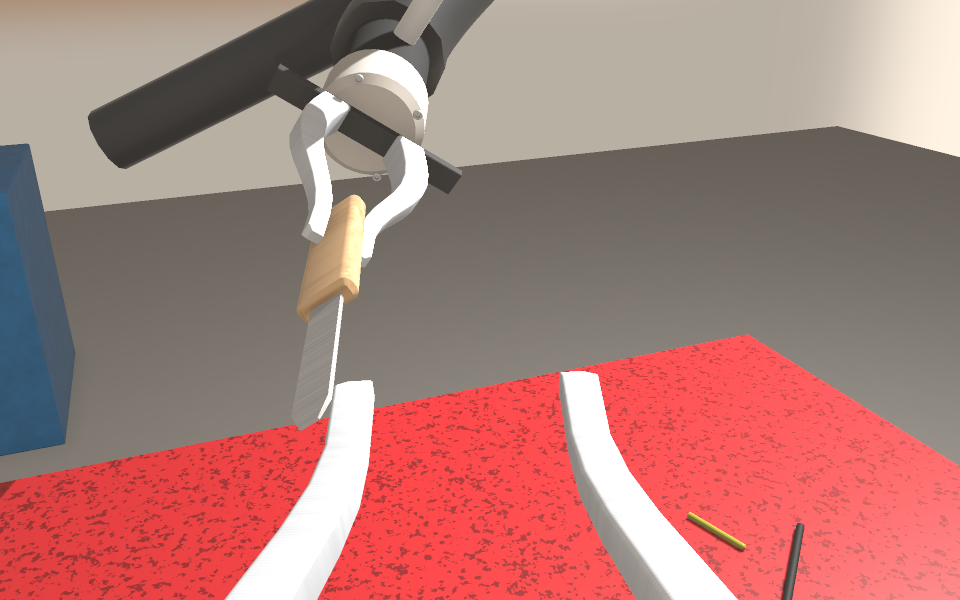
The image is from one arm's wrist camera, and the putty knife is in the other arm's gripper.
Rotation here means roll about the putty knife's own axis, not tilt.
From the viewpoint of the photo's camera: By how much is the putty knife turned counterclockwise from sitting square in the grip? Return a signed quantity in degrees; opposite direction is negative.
-24

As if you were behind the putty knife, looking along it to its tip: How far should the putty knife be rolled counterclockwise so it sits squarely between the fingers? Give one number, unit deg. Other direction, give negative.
-24
